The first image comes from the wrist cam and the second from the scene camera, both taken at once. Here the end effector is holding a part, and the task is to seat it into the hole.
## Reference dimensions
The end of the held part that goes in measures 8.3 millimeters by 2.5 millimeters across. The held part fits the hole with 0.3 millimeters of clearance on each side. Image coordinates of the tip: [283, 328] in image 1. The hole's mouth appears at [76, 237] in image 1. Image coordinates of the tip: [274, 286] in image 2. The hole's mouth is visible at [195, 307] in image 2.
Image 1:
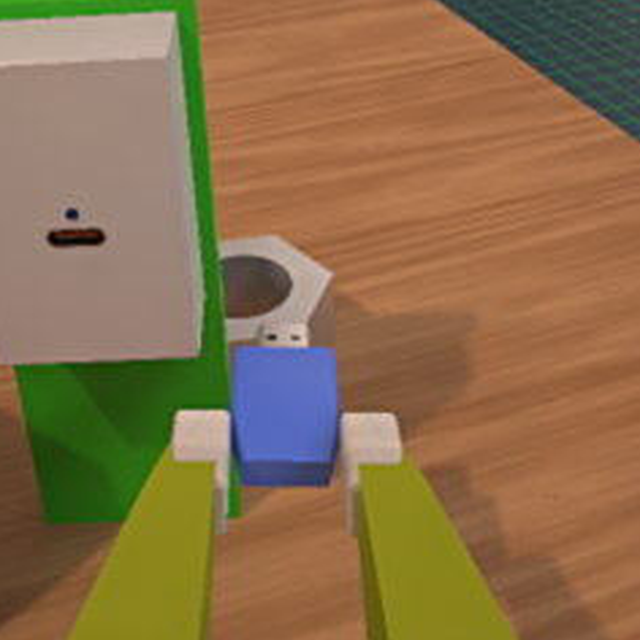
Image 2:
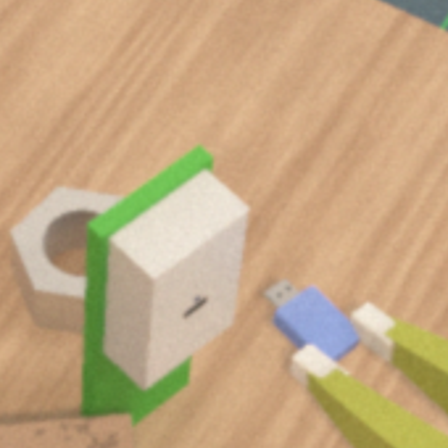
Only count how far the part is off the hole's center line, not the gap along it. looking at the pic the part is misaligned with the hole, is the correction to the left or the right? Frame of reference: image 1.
to the left
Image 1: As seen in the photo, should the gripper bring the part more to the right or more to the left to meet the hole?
It should bring it more to the left.
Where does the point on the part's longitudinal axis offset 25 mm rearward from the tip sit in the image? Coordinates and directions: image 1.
[285, 458]
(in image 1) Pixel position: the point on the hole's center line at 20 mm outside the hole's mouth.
[51, 322]
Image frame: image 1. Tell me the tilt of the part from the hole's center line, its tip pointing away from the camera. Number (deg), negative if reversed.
-4
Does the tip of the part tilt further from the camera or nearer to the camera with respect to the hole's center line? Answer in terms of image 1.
Nearer
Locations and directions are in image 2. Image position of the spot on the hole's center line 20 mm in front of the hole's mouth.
[247, 355]
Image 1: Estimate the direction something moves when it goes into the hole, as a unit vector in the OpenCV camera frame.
[0.01, -0.42, 0.91]
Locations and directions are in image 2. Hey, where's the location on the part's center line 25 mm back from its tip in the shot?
[336, 347]
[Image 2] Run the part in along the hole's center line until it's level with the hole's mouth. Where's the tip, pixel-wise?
[271, 283]
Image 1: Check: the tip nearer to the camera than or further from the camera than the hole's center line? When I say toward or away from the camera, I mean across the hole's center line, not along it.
Further
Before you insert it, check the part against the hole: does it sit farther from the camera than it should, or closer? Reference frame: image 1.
Farther
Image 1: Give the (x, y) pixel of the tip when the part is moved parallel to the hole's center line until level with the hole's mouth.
[283, 323]
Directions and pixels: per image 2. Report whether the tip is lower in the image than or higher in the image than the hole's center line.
Higher
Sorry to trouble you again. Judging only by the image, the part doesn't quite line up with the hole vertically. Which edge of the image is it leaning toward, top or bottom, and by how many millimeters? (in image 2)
Top, 18.8 mm
